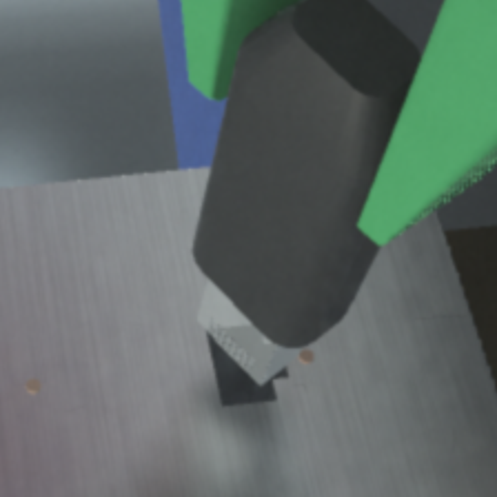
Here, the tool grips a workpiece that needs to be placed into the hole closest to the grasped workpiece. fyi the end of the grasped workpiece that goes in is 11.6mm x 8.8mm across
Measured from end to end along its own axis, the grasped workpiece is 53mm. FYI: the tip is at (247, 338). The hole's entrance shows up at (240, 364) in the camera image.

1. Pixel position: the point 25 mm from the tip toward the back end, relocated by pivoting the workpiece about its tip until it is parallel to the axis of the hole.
(276, 194)
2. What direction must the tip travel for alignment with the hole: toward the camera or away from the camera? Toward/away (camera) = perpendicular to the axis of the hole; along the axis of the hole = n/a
Away
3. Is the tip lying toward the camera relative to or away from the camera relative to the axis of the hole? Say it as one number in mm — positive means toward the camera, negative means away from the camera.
+1.4
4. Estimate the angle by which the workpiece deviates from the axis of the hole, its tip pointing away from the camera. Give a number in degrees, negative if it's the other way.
+9
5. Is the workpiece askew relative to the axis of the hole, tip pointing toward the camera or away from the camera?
Away
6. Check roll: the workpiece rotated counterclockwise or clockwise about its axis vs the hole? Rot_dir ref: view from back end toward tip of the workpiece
Counterclockwise
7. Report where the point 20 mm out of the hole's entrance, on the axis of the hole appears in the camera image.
(261, 262)
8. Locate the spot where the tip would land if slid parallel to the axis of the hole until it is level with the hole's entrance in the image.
(240, 373)
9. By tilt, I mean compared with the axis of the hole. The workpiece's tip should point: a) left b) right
b
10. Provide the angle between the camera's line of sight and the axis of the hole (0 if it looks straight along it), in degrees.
36 degrees
